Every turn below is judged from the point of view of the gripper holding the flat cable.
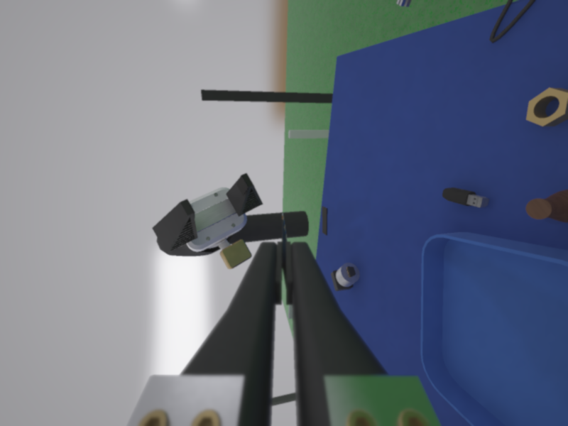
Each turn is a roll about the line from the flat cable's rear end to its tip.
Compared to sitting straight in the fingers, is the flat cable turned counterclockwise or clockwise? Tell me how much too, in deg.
Counterclockwise, 8 degrees
